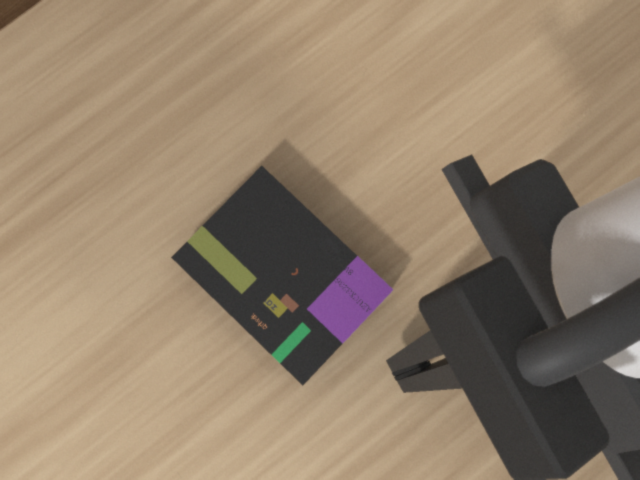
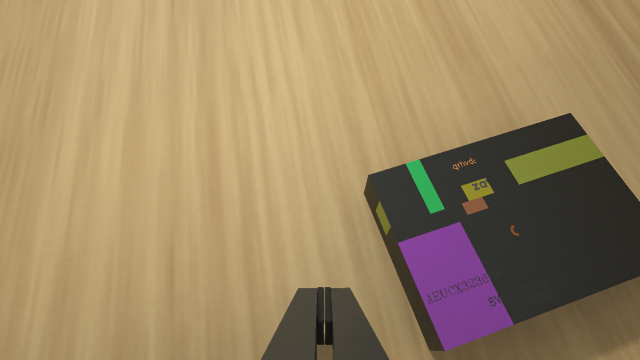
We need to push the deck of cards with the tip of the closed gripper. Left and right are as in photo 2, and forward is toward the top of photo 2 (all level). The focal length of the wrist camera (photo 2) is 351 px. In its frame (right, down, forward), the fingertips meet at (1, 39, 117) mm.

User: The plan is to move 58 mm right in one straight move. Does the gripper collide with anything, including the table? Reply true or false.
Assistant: true
